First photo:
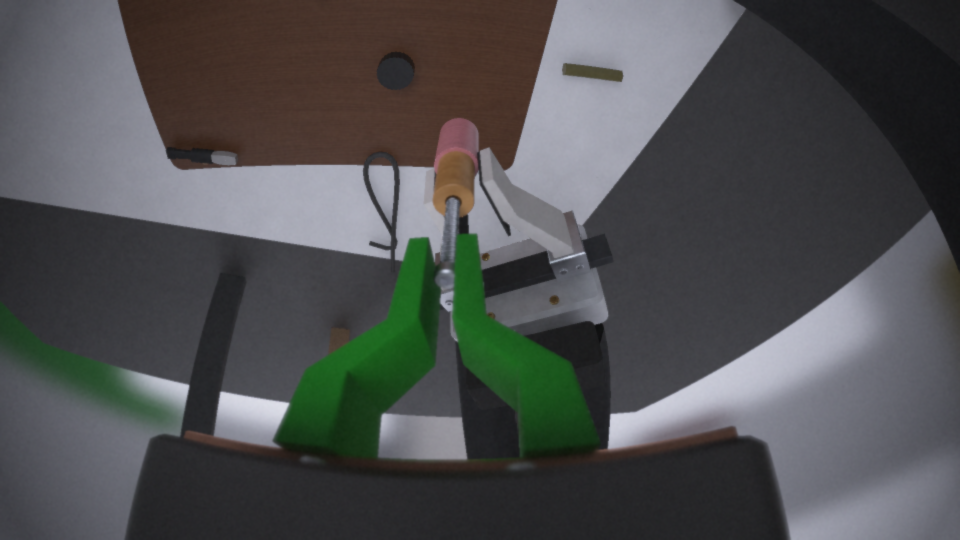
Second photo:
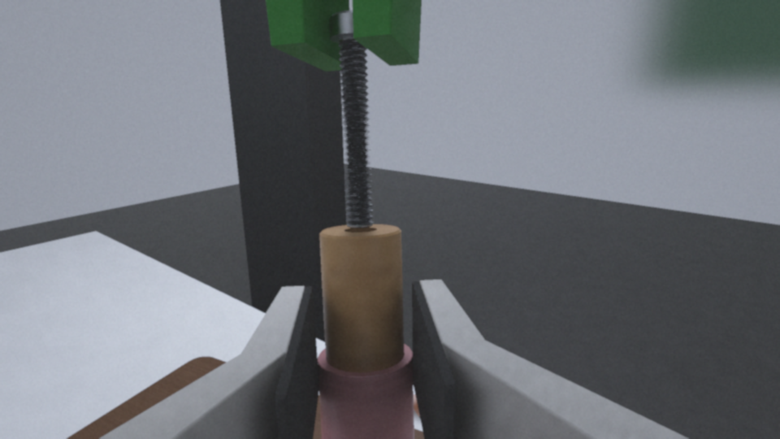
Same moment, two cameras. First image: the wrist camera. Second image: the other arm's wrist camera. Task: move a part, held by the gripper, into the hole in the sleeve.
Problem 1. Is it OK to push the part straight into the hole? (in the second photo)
Yes. It's lined up and straight, so push it straight in.
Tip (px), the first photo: [453, 203]
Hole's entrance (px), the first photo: [453, 202]
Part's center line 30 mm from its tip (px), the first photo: [448, 264]
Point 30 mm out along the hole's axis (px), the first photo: [448, 262]
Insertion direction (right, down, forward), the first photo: [0.00, -0.72, 0.69]
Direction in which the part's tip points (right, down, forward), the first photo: [0.00, -0.72, 0.69]
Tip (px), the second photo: [359, 226]
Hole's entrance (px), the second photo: [360, 229]
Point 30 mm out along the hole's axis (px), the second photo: [354, 58]
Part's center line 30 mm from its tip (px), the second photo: [353, 54]
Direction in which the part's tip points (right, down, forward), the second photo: [0.03, 0.99, 0.13]
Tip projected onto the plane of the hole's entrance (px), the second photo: [360, 229]
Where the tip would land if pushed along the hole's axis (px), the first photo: [453, 202]
